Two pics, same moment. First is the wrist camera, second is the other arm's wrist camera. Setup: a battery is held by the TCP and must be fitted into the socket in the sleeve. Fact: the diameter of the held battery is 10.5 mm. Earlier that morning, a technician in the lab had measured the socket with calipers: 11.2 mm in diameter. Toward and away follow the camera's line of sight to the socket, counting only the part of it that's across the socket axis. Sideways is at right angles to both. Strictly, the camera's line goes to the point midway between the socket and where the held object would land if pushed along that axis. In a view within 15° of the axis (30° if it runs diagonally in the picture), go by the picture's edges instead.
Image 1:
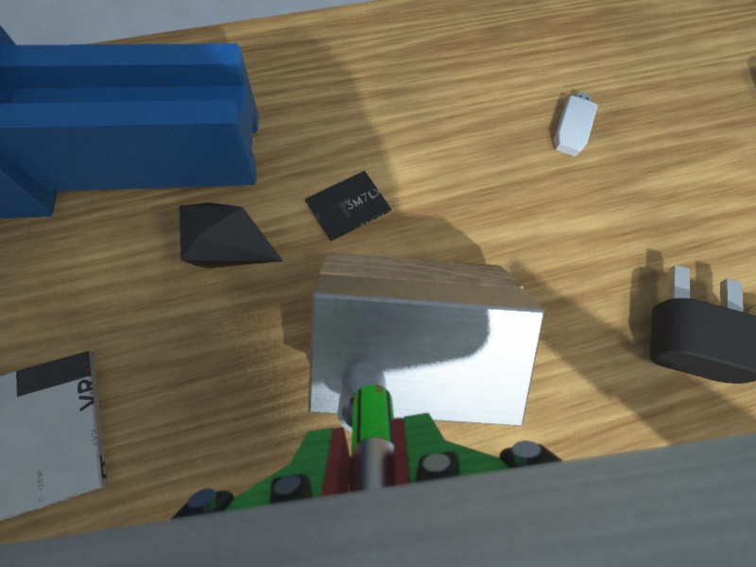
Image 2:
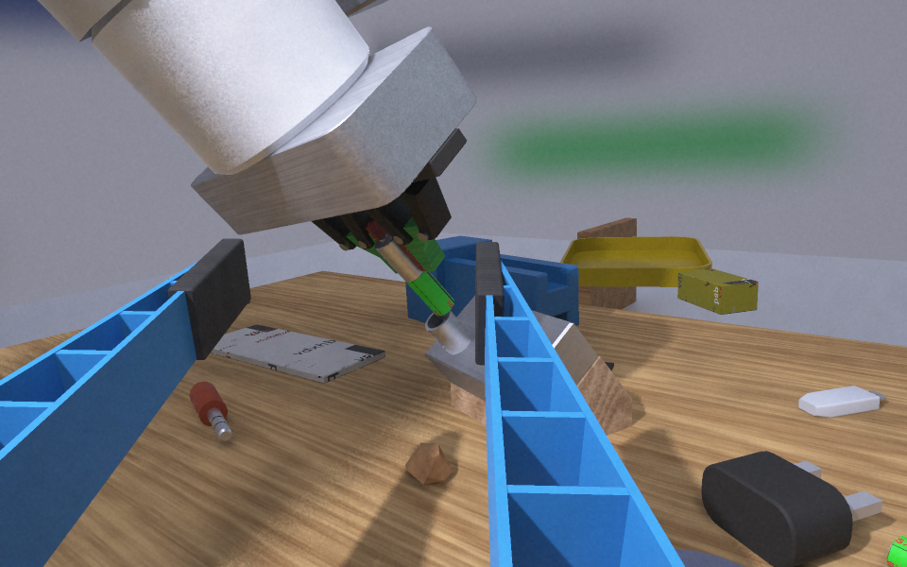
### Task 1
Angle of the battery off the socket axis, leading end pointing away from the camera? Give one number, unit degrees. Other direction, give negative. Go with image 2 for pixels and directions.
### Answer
1
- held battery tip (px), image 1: (372,400)
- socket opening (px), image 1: (362,413)
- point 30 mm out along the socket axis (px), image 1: (358,491)
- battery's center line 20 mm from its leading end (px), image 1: (374,448)
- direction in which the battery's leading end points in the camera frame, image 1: [-0.03, -0.30, 0.95]
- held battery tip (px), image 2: (445,307)
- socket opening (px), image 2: (437,318)
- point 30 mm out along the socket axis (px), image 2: (396,273)
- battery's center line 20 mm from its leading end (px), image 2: (418,278)
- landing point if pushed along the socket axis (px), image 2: (448,310)
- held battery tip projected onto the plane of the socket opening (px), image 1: (372,396)
